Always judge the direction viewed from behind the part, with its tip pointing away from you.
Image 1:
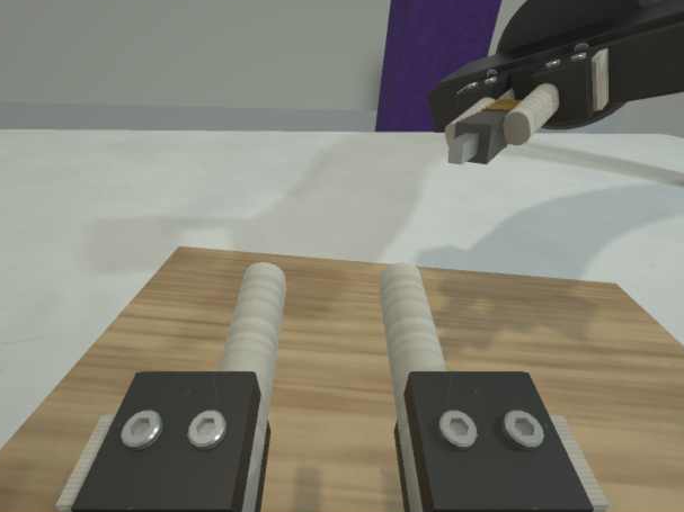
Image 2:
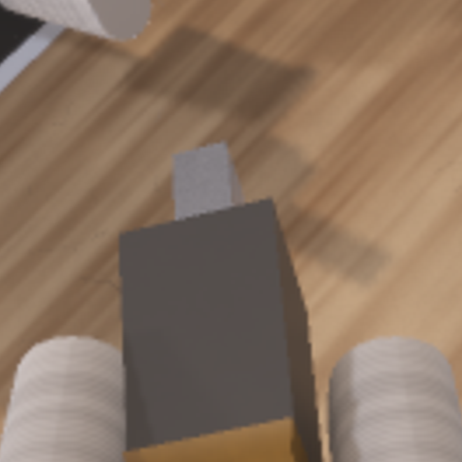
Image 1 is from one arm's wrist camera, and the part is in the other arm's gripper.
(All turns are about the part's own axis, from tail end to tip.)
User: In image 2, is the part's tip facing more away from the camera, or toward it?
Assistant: Away

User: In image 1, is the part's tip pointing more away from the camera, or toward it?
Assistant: Toward

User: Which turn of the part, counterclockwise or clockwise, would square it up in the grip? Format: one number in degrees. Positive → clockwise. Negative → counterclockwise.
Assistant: 14

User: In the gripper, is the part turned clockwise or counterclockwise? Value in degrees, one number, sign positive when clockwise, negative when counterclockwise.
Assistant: -14
